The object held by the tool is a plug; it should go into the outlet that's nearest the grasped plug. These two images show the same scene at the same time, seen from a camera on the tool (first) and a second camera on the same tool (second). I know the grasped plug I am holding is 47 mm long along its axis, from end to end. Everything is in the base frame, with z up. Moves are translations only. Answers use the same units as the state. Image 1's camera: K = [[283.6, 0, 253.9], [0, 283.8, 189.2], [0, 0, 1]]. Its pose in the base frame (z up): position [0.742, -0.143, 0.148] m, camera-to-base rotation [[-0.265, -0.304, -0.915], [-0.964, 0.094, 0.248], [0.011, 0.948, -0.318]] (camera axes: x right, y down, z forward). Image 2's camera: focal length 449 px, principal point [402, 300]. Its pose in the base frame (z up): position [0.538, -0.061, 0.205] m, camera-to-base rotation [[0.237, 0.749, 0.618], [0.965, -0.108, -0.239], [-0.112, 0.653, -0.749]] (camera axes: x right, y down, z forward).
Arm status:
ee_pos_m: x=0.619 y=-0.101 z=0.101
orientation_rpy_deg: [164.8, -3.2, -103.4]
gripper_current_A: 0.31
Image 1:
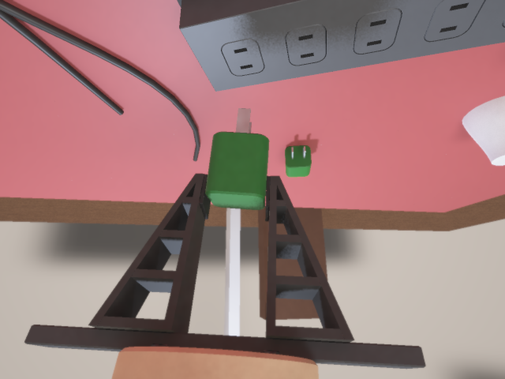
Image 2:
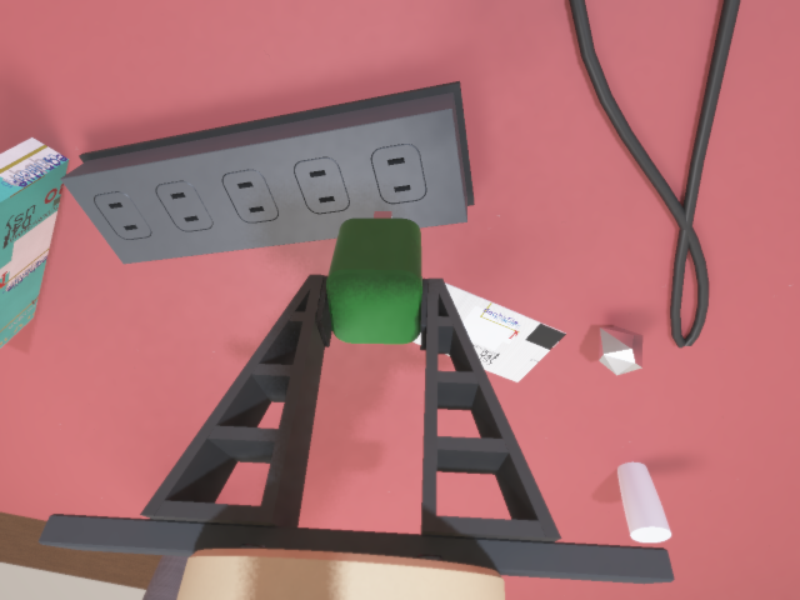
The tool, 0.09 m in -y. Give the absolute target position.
x=0.619 y=-0.191 z=0.101
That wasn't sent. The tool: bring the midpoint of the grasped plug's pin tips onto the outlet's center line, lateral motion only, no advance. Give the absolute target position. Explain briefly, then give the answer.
Now at x=0.619 y=-0.101 z=0.101
Move by x=-0.002 y=0.002 z=0.000
x: 0.619 - 0.002 = 0.617
y: -0.101 + 0.002 = -0.099
z: 0.101 + 0.000 = 0.101
=> x=0.617 y=-0.099 z=0.101
